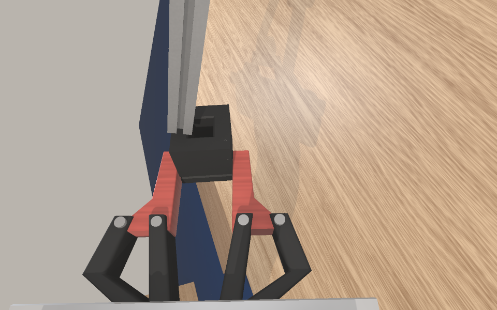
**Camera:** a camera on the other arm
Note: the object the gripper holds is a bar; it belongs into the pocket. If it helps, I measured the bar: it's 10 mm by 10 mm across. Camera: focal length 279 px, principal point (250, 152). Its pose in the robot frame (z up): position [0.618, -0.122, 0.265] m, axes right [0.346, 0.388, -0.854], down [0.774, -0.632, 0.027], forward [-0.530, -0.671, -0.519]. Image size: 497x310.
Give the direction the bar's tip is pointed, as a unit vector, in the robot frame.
[-0.09, -0.98, -0.19]
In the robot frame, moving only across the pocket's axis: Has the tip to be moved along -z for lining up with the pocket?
Yes
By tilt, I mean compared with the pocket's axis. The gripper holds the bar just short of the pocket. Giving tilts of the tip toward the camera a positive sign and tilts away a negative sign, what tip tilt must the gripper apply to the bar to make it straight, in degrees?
+5.1°
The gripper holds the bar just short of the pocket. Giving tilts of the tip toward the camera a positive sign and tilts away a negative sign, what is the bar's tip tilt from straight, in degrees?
-5.1°
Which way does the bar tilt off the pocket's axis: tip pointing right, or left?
Left
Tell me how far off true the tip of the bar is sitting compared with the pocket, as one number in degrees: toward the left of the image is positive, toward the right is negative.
13.9°
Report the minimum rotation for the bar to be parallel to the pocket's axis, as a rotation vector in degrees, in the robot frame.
[14, -2, 5]
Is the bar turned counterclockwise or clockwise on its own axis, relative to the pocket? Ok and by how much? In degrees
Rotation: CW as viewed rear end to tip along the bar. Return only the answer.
0.1° counterclockwise
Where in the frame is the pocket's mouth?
(200, 126)
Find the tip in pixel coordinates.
(180, 124)
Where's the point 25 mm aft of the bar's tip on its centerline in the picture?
(183, 81)
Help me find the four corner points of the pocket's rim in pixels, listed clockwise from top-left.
(189, 118), (213, 117), (212, 135), (187, 137)
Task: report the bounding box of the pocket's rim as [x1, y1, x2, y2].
[187, 117, 213, 137]
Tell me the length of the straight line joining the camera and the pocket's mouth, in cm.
12.5 cm
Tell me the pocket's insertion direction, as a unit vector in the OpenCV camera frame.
[0.01, 0.56, 0.83]
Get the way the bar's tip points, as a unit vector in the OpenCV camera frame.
[-0.25, 0.54, 0.80]
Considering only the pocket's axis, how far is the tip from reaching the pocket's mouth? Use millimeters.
3 mm
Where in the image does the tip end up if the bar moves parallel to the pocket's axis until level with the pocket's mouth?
(181, 128)
